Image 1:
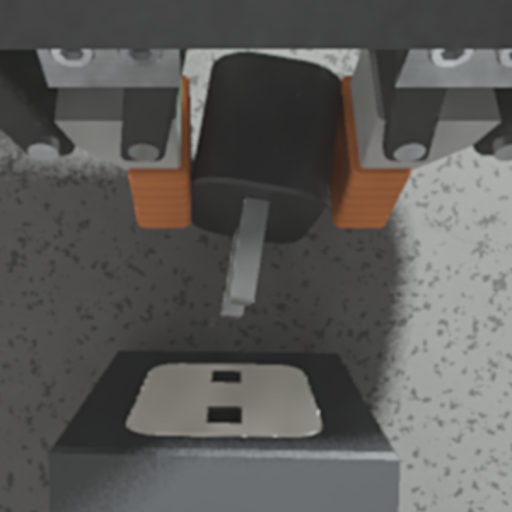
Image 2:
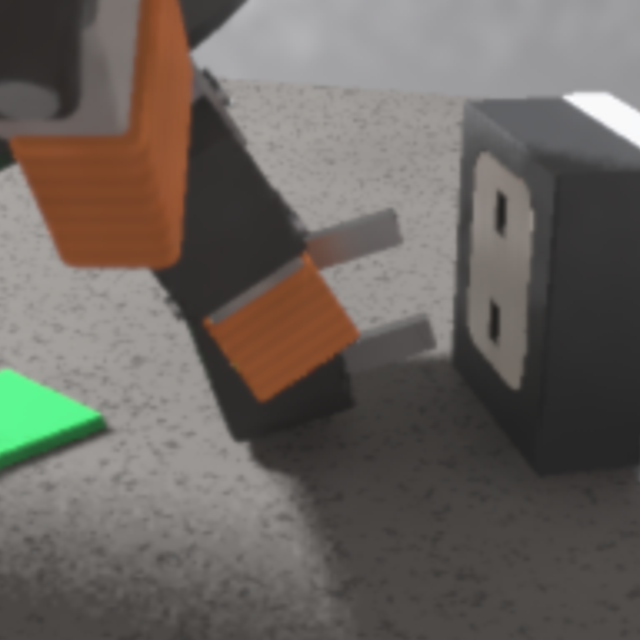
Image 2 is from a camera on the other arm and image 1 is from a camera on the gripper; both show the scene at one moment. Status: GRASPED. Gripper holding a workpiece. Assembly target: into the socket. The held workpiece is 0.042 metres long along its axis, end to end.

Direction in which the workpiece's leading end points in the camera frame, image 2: [0.95, -0.30, -0.01]

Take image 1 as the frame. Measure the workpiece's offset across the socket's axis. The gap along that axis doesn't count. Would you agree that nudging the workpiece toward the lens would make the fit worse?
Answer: No

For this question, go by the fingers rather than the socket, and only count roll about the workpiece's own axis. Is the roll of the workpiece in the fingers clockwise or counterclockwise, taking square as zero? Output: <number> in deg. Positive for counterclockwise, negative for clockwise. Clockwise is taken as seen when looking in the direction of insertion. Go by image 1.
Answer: 2
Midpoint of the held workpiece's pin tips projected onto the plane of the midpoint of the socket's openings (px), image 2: (494, 272)

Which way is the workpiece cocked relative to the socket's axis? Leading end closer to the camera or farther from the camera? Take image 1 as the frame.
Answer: Closer

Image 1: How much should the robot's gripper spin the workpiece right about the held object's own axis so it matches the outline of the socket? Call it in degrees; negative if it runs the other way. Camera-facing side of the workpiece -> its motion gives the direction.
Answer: -3
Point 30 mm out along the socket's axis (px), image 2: (342, 279)
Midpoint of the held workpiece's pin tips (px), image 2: (416, 278)
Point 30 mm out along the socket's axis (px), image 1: (226, 232)
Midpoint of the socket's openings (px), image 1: (225, 393)
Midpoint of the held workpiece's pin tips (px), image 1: (235, 310)
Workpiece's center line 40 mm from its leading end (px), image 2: (212, 341)
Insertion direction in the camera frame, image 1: [0.00, 0.99, 0.12]
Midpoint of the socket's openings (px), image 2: (497, 269)

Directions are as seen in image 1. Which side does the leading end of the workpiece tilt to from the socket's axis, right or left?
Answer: Left

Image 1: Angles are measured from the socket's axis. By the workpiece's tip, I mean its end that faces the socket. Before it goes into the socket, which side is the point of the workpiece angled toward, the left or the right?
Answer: It's angled toward the left.
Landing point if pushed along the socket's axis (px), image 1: (234, 391)

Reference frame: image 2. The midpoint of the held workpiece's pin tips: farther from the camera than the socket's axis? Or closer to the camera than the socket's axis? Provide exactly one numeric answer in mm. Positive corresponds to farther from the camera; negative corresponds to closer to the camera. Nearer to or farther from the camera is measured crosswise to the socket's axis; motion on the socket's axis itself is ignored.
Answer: 2.1

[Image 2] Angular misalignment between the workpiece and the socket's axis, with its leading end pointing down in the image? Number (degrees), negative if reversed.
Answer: -14

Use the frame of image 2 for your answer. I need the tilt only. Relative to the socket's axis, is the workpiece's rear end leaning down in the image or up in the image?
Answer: Down
